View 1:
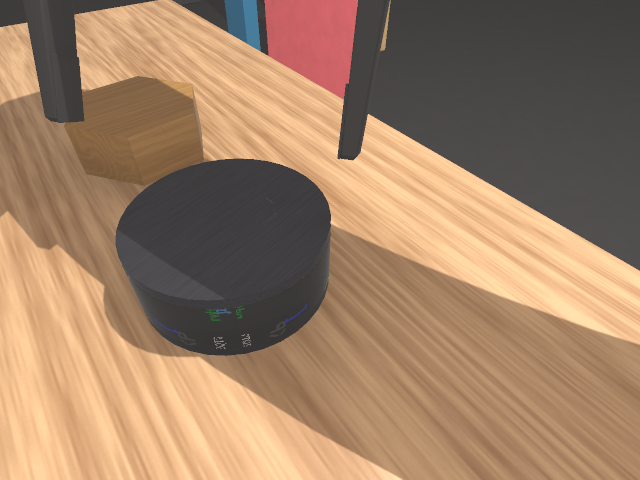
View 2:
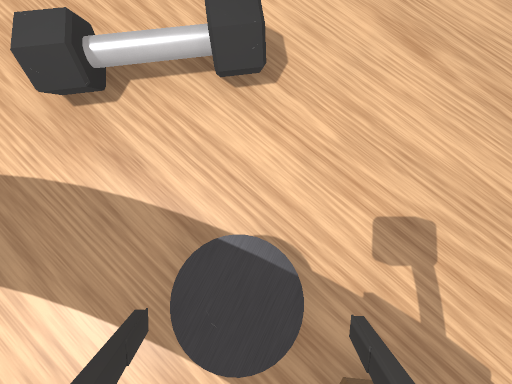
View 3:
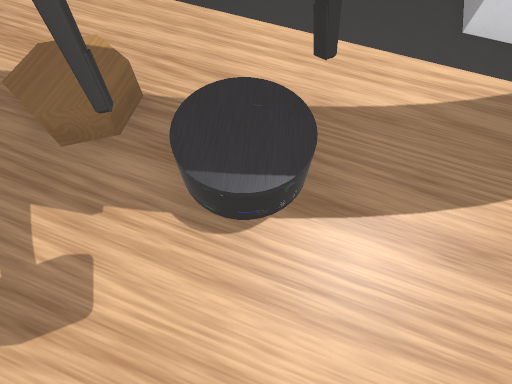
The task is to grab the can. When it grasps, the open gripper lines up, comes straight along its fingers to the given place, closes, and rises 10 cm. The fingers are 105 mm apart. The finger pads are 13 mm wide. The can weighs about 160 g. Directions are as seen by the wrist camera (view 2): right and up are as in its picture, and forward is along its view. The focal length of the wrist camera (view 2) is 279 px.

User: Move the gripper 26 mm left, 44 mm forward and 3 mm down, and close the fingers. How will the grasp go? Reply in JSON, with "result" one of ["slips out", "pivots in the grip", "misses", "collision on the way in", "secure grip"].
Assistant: {"result": "collision on the way in"}
